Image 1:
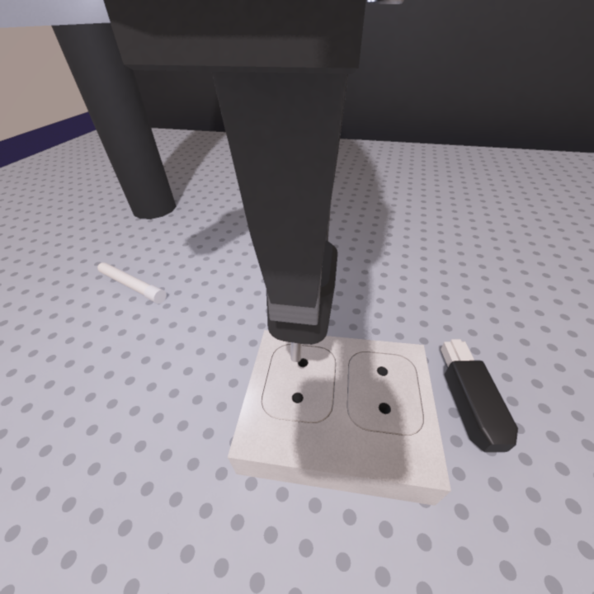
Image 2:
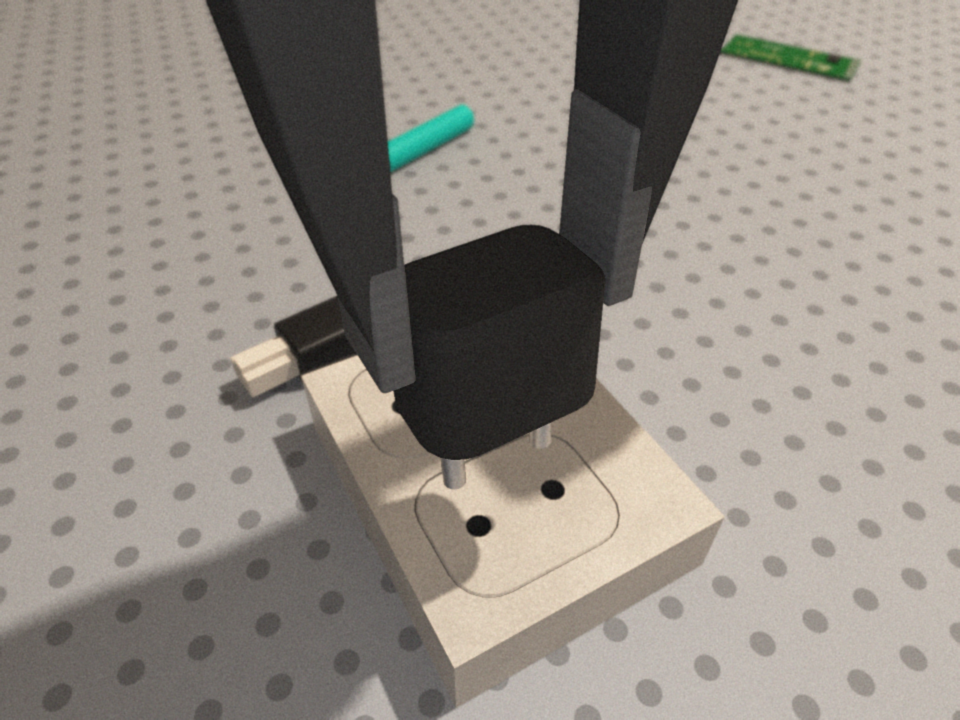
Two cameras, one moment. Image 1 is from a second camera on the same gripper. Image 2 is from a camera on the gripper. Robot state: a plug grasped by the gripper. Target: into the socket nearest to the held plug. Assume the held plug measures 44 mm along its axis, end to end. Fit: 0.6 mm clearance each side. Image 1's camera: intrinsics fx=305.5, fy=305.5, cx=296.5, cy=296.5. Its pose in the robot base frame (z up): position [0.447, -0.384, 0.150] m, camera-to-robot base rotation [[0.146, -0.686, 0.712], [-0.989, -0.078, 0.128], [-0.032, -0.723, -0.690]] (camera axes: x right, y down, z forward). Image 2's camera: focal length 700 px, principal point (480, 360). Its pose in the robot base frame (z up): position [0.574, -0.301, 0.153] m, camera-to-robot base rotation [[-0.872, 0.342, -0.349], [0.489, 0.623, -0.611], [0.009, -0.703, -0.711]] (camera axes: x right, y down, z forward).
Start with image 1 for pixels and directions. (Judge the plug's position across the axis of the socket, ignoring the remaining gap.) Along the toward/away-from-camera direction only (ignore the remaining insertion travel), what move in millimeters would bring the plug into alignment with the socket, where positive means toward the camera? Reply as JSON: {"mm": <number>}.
{"mm": 5.9}

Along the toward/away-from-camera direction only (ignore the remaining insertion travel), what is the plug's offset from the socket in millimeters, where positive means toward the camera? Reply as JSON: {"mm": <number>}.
{"mm": -5.9}

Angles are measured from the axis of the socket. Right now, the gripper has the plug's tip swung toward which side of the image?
Left

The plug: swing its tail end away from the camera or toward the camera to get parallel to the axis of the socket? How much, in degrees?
Toward, 1 degree

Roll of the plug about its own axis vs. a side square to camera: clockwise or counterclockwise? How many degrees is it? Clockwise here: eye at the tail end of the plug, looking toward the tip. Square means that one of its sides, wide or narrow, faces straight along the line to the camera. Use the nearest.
Clockwise, 5 degrees
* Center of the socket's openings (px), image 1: (300, 379)
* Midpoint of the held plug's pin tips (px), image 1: (298, 341)
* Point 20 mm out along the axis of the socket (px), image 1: (299, 354)
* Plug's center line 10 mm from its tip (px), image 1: (299, 326)
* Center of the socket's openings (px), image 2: (516, 507)
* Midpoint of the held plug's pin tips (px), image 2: (498, 461)
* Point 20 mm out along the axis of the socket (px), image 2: (521, 451)
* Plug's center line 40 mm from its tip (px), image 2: (491, 296)
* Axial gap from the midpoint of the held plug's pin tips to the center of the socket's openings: 21.8 mm
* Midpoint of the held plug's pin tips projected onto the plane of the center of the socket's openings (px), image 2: (495, 522)
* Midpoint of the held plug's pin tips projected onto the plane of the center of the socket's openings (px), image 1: (300, 368)

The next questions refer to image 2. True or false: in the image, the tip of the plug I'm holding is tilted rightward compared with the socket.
True
